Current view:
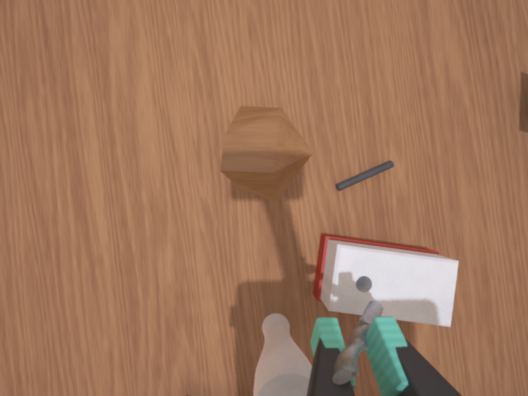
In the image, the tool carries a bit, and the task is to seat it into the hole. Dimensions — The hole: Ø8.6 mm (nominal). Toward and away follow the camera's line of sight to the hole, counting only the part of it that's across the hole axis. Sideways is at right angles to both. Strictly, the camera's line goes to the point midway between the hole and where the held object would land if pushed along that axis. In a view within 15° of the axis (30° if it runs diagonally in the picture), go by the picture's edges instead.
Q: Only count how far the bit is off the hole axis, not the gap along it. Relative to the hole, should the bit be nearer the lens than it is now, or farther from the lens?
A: Nearer

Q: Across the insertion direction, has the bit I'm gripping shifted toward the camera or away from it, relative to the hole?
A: It has shifted away from the camera.

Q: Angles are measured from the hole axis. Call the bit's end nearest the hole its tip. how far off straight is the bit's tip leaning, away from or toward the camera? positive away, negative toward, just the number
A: +30°

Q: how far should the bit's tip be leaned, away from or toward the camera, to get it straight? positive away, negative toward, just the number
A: -30°

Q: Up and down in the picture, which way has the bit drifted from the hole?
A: Down

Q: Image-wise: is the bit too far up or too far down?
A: Too far down
